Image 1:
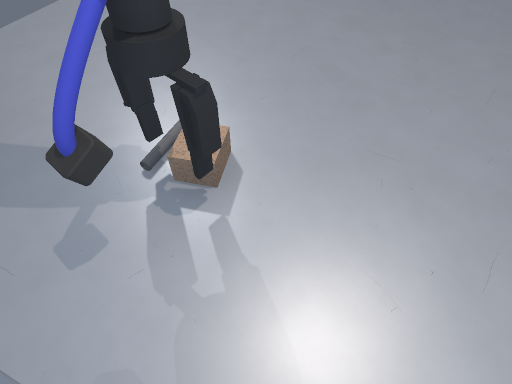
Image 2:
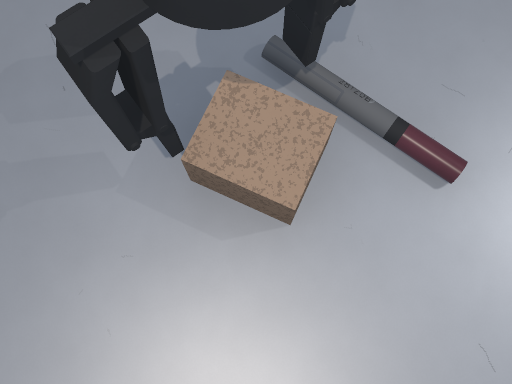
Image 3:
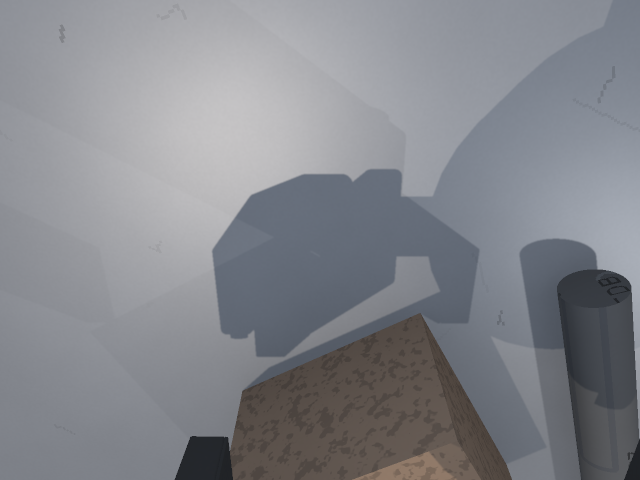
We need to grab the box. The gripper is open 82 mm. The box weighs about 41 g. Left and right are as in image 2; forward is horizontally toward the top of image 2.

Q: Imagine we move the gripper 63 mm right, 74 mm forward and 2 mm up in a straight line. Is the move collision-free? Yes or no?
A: No
